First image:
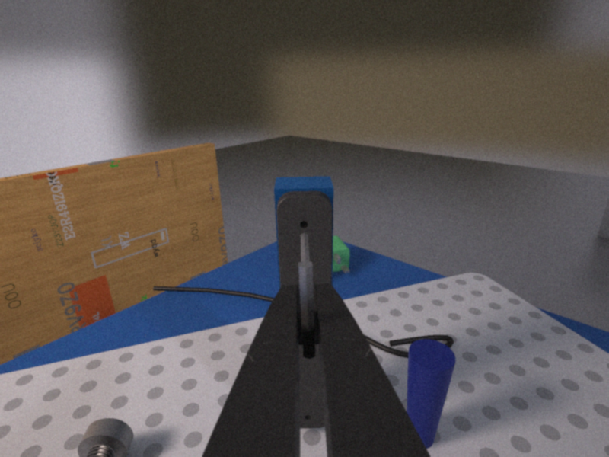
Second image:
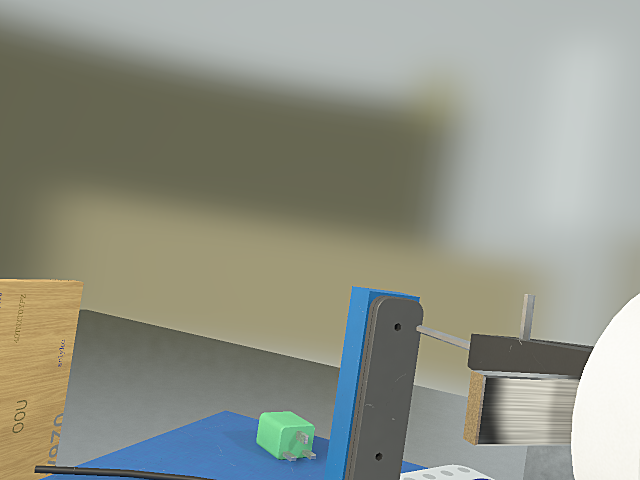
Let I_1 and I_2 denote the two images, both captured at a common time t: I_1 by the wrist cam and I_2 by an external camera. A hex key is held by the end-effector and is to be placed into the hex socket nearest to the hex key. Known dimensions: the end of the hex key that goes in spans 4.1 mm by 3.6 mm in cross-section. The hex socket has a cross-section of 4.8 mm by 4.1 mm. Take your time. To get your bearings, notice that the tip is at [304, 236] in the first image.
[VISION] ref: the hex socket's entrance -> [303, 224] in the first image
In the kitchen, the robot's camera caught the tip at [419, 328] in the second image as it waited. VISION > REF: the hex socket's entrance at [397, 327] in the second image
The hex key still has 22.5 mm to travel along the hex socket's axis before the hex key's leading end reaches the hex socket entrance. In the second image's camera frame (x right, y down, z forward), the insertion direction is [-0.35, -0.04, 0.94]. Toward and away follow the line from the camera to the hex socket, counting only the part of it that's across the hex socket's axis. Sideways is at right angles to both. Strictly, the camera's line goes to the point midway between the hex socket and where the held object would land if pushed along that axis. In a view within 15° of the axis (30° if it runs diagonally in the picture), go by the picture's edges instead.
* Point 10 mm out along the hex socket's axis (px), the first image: [304, 232]
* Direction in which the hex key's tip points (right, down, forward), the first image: [-0.02, -0.39, 0.92]
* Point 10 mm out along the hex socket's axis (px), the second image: [406, 330]
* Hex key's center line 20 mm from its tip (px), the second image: [440, 335]
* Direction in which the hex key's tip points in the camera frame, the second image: [-0.35, -0.04, 0.94]
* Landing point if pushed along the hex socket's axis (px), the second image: [398, 321]
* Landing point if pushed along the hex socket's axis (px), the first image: [303, 219]

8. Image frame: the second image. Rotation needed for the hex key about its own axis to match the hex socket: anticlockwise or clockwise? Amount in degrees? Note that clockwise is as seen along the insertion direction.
Unclear from this view: somewhere between 23° clockwise and 9° anticlockwise. A closer look or another angle would help.

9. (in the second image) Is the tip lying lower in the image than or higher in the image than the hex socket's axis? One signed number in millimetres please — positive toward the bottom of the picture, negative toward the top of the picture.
-3

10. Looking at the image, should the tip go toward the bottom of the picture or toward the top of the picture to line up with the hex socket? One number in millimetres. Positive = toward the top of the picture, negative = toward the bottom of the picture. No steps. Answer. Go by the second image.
-3
